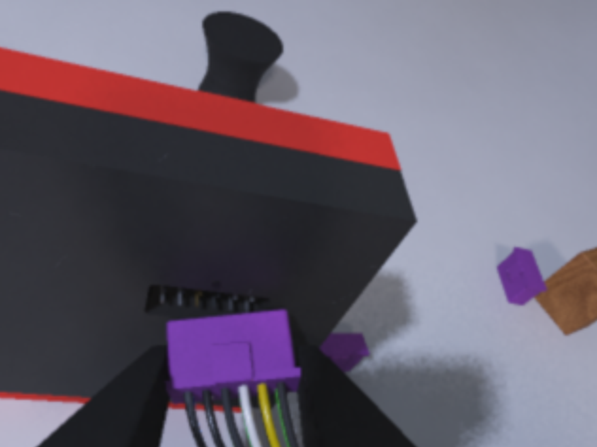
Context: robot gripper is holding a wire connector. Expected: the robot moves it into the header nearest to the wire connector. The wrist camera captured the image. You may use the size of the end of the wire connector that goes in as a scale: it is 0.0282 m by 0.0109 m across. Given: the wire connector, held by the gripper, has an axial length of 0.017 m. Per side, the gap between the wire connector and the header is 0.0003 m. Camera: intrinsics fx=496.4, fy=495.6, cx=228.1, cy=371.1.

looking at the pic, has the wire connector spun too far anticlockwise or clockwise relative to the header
anticlockwise
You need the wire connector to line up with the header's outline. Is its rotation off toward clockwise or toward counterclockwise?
It's off toward counterclockwise.
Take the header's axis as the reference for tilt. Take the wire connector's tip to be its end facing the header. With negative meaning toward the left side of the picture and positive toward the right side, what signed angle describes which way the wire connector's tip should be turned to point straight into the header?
+2°
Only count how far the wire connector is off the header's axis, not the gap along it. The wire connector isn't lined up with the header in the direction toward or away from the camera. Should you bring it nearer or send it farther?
Nearer
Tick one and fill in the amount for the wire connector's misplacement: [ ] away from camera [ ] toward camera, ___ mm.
Away from camera, 4 mm
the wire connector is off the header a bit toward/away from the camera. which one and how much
away, 4 mm
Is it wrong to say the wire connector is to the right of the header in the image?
No
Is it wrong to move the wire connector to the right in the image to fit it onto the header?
Yes
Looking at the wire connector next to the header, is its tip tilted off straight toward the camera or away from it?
Its tip is tilted off toward the camera.
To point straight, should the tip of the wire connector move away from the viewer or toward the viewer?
away
